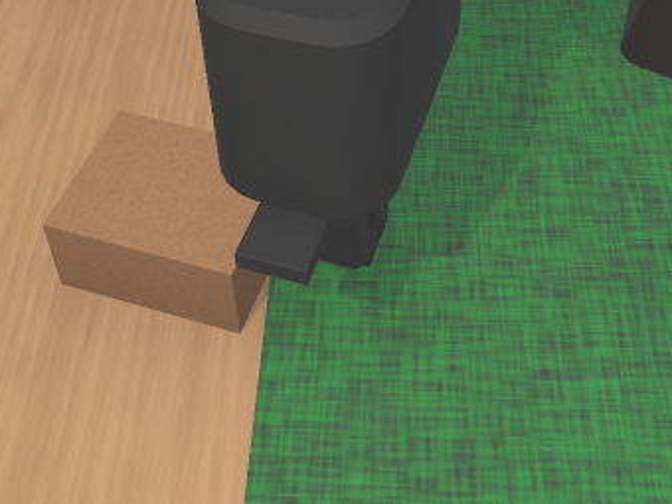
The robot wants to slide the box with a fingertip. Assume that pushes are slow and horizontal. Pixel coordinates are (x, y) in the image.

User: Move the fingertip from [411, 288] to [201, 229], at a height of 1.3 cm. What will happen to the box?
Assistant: It slides along with almost no turn.
